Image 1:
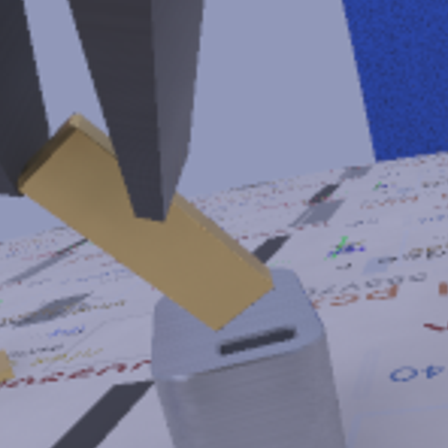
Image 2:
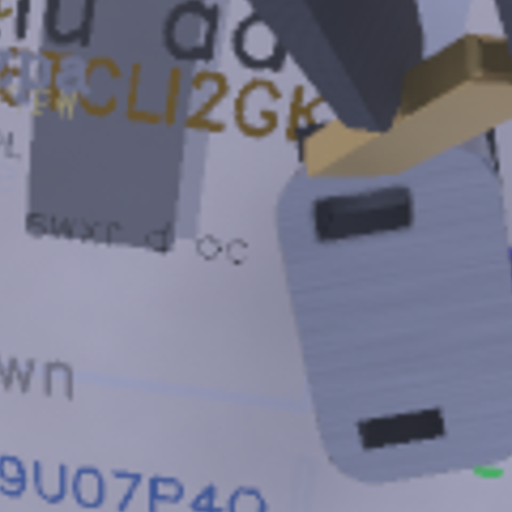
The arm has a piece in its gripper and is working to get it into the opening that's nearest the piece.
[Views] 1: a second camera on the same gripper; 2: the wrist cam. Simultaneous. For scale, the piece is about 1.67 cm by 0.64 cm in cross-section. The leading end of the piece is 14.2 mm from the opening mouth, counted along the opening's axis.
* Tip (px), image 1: (245, 302)
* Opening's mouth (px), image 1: (256, 339)
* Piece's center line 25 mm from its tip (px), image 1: (160, 236)
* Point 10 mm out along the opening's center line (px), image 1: (247, 300)
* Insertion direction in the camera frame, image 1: [0.20, 0.86, 0.46]
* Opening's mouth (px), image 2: (362, 216)
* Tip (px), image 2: (348, 159)
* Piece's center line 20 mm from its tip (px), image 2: (402, 128)
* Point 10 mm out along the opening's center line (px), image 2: (357, 228)
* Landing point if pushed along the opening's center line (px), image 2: (355, 147)
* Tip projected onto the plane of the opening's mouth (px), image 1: (259, 362)

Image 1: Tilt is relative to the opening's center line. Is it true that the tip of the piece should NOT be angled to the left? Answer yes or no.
no

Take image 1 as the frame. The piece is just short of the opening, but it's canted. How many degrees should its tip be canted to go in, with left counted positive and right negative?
+32°

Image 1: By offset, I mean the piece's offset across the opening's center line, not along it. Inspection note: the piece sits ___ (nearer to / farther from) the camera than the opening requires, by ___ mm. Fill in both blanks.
Nearer to, 12.7 mm

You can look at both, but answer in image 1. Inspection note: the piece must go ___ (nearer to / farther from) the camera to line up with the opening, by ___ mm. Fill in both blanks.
Farther from, 12.7 mm

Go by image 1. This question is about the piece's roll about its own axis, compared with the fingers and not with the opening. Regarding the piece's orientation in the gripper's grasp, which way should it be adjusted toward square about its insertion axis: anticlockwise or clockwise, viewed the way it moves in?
Clockwise

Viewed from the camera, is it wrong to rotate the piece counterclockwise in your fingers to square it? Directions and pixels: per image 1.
Yes

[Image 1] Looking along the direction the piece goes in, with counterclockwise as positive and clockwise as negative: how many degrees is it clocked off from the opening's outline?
-7°

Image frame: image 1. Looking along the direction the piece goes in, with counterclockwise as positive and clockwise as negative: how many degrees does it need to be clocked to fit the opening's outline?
7°

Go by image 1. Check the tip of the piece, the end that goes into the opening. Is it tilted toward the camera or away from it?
Away from it

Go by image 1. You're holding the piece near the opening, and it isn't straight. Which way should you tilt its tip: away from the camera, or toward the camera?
toward
